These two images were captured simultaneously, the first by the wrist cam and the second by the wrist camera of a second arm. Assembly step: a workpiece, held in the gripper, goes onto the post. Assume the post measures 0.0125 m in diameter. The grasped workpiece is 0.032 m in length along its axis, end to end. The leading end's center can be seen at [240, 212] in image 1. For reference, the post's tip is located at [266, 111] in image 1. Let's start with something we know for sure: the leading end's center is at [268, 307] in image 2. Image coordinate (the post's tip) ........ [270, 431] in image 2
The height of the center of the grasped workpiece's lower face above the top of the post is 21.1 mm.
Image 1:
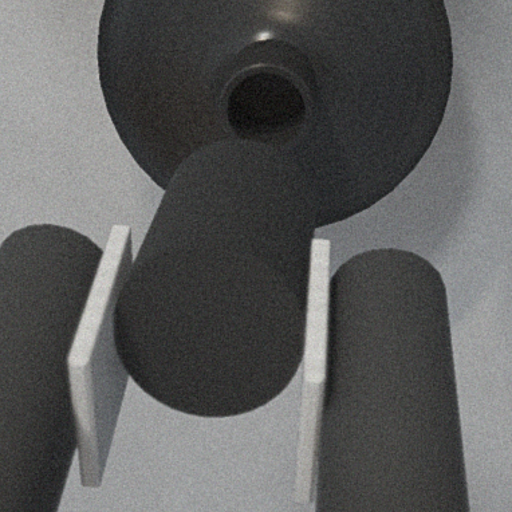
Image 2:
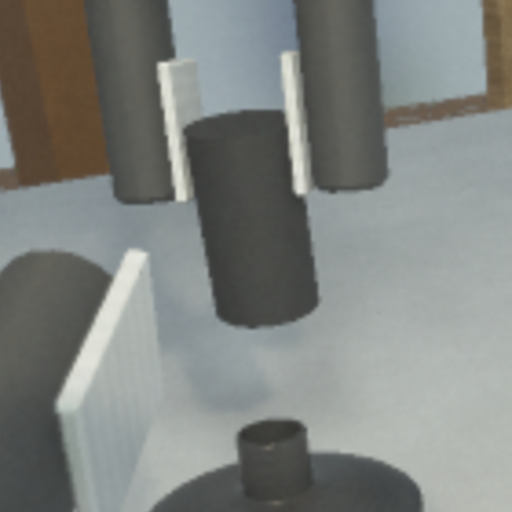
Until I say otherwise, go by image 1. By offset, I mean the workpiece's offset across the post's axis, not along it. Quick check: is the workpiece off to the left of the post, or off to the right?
It's off to the left.
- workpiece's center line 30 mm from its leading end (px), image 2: [240, 133]
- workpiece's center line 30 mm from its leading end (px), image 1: [210, 327]
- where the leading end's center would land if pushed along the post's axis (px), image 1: [254, 142]

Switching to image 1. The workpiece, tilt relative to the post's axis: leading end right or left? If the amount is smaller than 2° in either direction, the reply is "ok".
ok

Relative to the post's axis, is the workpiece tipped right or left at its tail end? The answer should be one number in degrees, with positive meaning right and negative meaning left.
-1

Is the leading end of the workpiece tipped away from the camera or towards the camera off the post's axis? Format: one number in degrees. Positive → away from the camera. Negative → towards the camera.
5

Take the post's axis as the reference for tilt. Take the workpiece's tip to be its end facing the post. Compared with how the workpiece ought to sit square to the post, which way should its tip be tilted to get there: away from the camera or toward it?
Toward it
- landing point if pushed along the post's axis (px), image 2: [284, 421]

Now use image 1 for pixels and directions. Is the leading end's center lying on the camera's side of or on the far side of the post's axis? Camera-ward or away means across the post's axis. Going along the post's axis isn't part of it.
far side

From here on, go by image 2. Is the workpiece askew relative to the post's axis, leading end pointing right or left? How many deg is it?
right, 1°
